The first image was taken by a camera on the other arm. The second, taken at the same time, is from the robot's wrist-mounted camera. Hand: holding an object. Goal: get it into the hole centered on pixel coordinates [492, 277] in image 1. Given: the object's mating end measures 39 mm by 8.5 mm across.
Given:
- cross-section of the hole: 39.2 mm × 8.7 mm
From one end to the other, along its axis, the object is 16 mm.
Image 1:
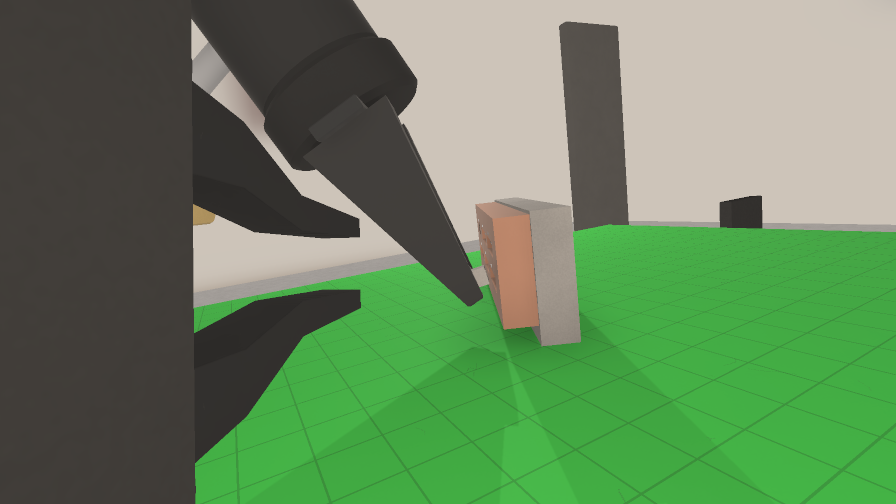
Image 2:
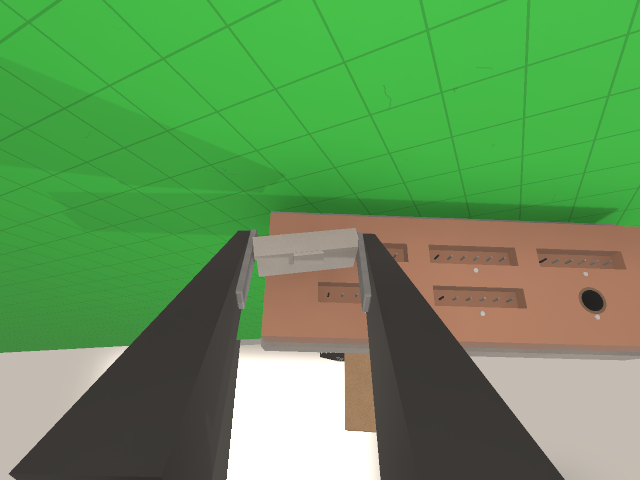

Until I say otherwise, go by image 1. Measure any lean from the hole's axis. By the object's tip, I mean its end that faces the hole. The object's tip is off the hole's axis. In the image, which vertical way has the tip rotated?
Up
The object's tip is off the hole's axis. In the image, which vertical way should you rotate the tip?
Down
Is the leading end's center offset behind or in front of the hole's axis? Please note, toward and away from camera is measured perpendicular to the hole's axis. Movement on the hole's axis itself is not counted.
in front
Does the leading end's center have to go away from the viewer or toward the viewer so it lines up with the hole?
away
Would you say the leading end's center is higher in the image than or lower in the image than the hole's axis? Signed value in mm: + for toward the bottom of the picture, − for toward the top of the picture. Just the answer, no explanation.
-2.6
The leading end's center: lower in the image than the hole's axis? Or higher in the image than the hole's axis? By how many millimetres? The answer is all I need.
2.6 mm higher
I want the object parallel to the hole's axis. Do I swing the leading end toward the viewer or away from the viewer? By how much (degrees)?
4° away
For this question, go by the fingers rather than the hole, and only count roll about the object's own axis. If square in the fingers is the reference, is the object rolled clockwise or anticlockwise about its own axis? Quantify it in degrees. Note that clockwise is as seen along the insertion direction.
10° anticlockwise
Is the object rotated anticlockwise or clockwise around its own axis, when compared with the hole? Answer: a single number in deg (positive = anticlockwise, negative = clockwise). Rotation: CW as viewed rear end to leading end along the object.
10
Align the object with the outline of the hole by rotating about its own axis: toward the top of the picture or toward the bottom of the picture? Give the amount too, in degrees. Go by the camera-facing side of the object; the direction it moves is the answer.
10° down
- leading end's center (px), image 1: (486, 273)
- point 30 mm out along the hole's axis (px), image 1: (441, 283)
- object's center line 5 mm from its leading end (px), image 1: (477, 276)
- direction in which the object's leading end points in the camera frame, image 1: [0.94, -0.32, -0.08]
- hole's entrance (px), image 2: (363, 251)
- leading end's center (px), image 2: (305, 263)
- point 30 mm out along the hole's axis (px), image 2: (376, 221)
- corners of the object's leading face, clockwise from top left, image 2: (257, 259), (348, 250), (352, 267), (258, 277)
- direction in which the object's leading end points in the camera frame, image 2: [-0.06, 0.58, 0.81]
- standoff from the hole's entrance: 4.7 mm
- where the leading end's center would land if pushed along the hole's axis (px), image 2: (305, 267)
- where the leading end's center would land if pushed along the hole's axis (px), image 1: (495, 272)
